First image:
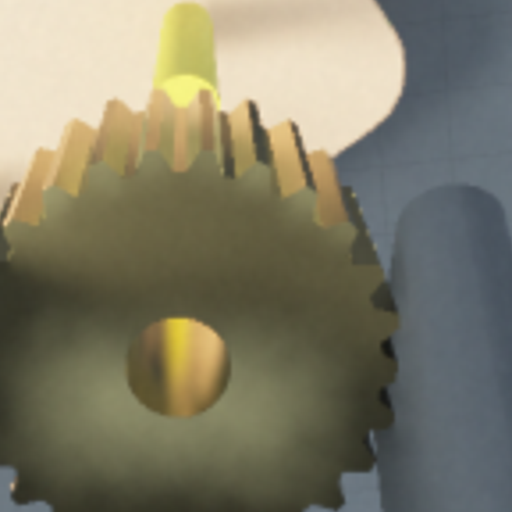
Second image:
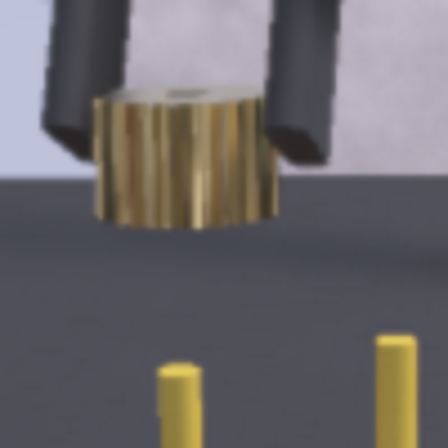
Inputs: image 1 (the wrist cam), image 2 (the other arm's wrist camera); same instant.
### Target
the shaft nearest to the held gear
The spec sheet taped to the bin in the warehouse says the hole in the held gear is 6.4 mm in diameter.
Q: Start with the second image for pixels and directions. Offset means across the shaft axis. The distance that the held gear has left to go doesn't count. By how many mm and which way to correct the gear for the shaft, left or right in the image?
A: 2.2 mm left
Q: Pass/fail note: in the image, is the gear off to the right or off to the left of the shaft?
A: Off to the right
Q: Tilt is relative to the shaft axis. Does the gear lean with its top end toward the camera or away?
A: away
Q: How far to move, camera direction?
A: 7.3 mm toward the camera.
